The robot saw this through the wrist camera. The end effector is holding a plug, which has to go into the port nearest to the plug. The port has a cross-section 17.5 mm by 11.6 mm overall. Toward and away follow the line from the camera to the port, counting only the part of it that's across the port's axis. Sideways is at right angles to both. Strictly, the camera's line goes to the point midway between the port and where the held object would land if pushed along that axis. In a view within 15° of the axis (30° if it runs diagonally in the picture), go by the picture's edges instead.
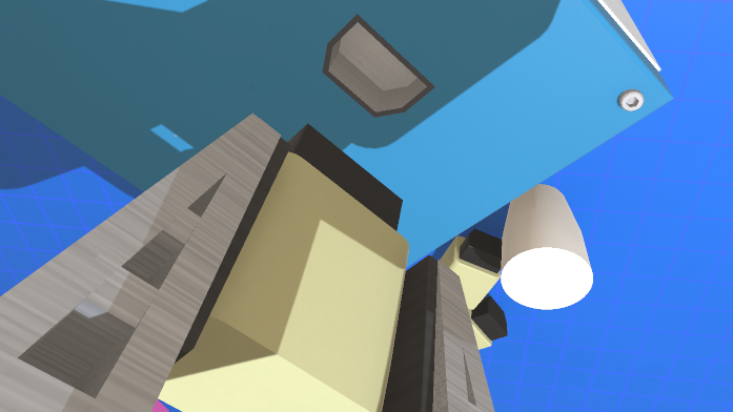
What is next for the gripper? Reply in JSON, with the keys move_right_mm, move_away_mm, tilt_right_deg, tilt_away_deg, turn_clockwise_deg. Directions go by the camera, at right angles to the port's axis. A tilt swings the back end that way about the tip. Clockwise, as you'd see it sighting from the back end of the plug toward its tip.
{"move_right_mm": -0.1, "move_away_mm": -0.1, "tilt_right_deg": 0, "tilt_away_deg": 0, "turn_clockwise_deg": 0}
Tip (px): x=331, y=182
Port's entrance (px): x=372, y=74
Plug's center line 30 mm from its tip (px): x=254, y=391
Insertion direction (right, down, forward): [0.10, -0.54, 0.84]
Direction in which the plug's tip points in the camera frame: [0.10, -0.54, 0.83]
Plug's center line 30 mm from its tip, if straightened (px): x=252, y=390
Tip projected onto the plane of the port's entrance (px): x=372, y=74
